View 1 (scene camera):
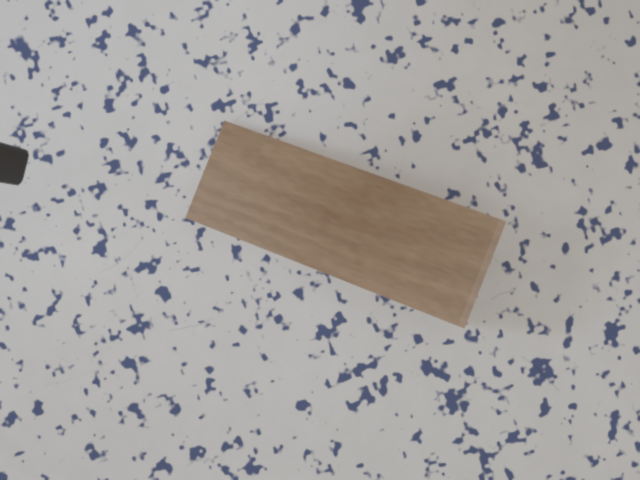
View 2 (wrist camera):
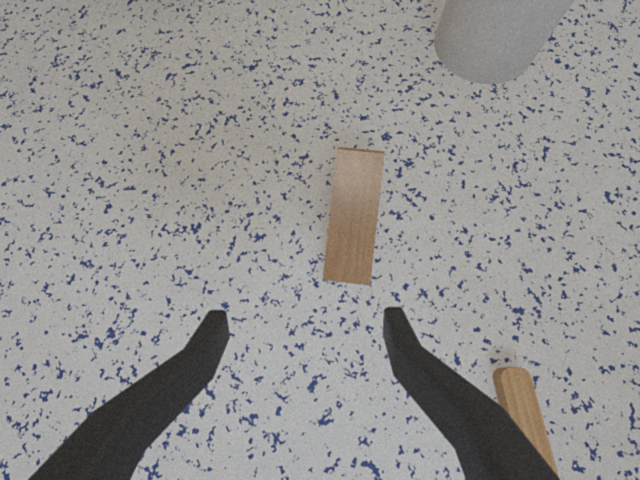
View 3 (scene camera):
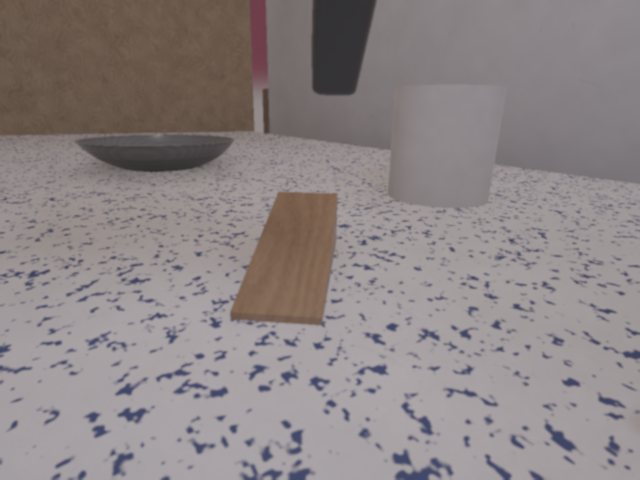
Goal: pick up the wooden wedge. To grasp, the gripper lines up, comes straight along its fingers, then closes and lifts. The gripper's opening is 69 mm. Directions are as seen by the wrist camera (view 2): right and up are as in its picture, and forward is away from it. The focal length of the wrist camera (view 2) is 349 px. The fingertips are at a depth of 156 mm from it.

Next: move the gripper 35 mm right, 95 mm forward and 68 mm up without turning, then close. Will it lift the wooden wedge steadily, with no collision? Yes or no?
Yes
